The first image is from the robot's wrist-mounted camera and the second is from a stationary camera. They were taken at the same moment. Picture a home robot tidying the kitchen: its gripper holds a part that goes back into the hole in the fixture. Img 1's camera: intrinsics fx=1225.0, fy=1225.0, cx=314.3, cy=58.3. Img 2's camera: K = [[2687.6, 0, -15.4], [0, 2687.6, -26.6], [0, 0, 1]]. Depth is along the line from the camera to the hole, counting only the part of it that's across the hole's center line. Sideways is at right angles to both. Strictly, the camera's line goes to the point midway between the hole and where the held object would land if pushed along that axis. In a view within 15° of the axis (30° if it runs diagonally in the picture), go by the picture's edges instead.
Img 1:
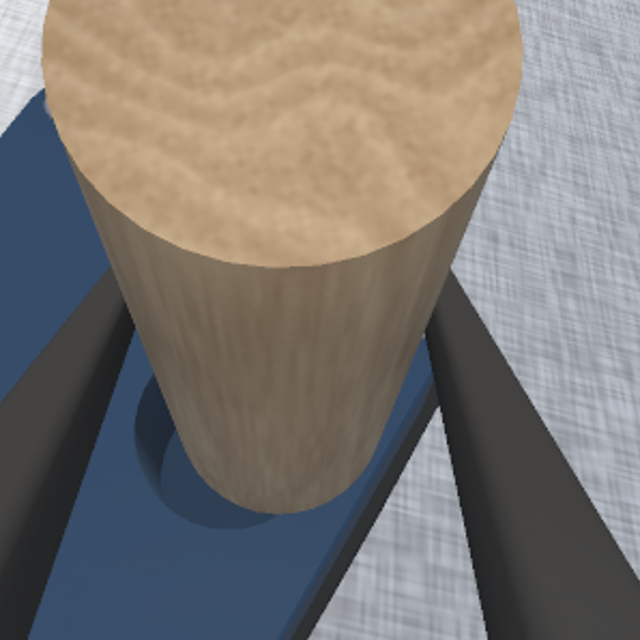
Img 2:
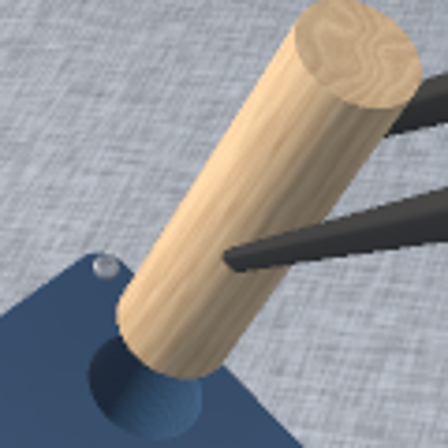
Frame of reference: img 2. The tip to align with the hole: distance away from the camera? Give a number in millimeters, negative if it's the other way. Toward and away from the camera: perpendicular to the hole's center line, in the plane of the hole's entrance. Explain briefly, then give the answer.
Tip at (174, 326), hole at (145, 386)
Gap along the axis ≈ 14.8 mm
Pushed straight in, it lands at (151, 361)
Its miss has a component of 24.0 px further from the camera
Scale that way ≈ 3.6 px/mm
Offset = 24.0 / 3.6 = 6.7 mm
Answer: -6.7

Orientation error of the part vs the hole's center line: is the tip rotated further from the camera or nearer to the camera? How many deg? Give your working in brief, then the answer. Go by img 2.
Tip at (174, 326)
50 mm back along its center line: (260, 198)
If it were straight, that would be at (257, 198)
The difference has a component of 2.4 px further from the camera
At about 3.64 px/mm, that's 2.4 / 3.64 = 0.7 mm
Its back end leans asin(0.7 / 50) = 1° that way, so its tip points nearer to the camera
Answer: nearer, 1°
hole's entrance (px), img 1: (231, 427)
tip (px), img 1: (280, 404)
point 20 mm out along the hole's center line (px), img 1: (224, 394)
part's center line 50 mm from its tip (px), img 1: (281, 292)
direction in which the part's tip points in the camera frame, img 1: [-0.03, 0.45, 0.89]
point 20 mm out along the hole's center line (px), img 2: (176, 339)
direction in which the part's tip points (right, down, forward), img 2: [-0.30, 0.62, 0.72]
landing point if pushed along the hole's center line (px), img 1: (281, 427)
